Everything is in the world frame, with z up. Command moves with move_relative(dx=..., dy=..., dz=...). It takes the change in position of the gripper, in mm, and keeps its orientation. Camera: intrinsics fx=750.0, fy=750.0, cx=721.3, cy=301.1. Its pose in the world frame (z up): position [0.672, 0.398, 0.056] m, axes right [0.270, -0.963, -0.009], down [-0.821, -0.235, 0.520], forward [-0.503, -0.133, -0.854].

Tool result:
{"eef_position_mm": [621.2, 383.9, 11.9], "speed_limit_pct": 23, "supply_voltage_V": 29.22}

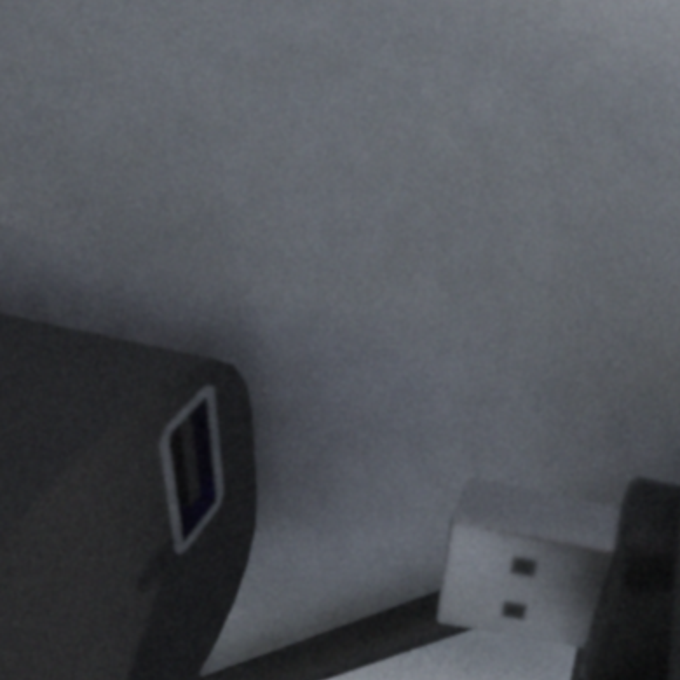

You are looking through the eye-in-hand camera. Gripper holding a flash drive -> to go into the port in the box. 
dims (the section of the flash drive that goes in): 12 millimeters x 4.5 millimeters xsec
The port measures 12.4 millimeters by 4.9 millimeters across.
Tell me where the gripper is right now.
[621.2, 383.9, 11.9]
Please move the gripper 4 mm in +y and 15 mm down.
move_relative(dx=0.0, dy=4.0, dz=-15.0)
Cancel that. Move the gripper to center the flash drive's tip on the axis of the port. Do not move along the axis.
move_relative(dx=-3.3, dy=0.0, dz=-5.5)
